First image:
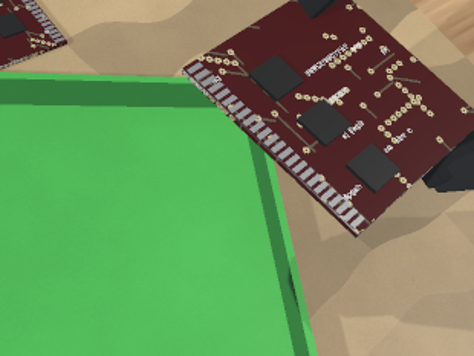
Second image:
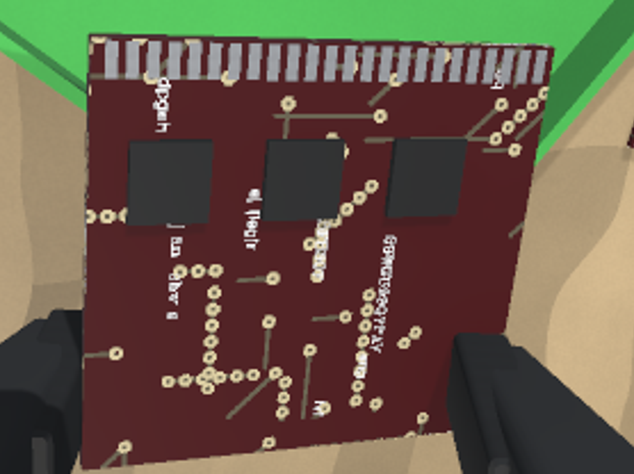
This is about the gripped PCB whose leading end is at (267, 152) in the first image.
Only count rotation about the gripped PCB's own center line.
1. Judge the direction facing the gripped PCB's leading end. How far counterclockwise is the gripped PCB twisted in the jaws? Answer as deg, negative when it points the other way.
20
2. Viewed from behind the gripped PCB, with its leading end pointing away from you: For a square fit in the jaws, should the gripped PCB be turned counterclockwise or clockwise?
Counterclockwise
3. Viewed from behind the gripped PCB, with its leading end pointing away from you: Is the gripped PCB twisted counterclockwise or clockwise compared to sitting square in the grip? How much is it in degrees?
20 degrees clockwise
